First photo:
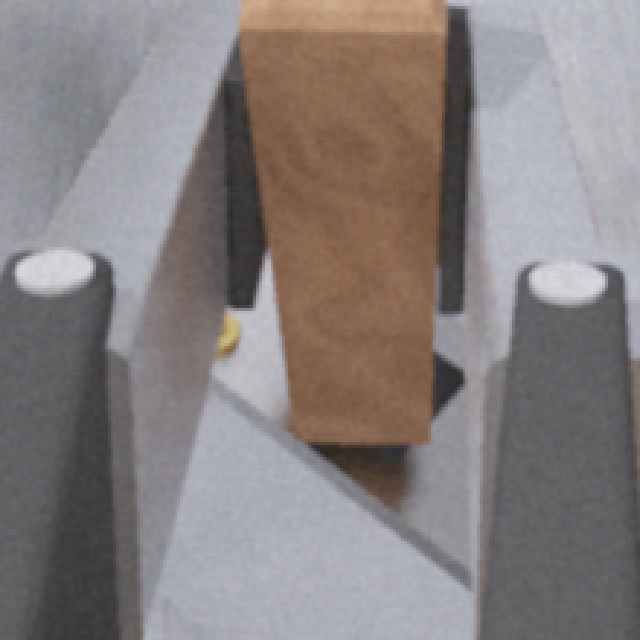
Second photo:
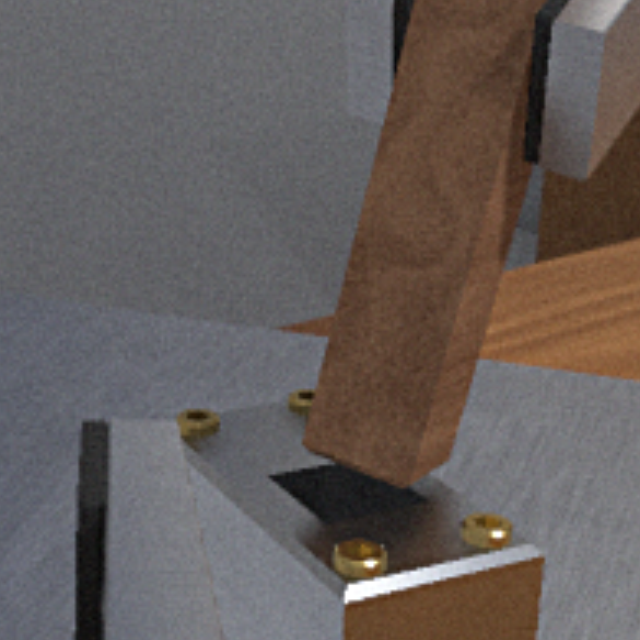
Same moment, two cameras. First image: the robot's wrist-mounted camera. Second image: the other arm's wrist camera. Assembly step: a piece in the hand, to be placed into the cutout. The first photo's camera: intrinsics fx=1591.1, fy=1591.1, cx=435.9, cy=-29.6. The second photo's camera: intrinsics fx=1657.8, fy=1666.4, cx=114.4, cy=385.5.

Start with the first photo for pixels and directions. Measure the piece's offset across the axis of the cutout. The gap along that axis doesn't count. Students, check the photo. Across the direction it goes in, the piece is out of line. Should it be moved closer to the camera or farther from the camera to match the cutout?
Farther

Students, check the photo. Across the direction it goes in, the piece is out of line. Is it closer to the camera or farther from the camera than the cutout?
Closer

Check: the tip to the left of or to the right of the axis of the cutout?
Left

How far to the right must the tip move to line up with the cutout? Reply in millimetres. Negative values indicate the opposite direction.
2.1

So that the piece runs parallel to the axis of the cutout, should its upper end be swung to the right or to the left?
Right

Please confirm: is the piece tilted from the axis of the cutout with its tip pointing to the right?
Yes

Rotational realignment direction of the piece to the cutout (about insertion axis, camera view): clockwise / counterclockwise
clockwise

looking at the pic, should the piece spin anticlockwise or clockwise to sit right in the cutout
clockwise

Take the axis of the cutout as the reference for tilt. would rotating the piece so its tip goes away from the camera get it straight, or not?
no

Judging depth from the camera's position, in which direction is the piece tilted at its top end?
Toward the camera's position
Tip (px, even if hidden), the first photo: (365, 382)
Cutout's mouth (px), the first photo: (382, 381)
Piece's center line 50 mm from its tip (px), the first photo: (356, 176)
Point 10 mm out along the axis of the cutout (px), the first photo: (394, 335)
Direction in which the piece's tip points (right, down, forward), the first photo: [-0.02, 0.62, 0.79]
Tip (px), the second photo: (374, 459)
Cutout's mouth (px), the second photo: (347, 488)
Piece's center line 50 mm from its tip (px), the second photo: (468, 111)
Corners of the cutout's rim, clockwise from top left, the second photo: (267, 476), (367, 456), (430, 501), (325, 524)
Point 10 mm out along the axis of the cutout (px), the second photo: (350, 423)
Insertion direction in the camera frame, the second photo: [0.01, 0.93, 0.38]
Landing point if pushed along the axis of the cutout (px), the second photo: (373, 484)
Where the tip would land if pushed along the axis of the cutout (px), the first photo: (361, 400)
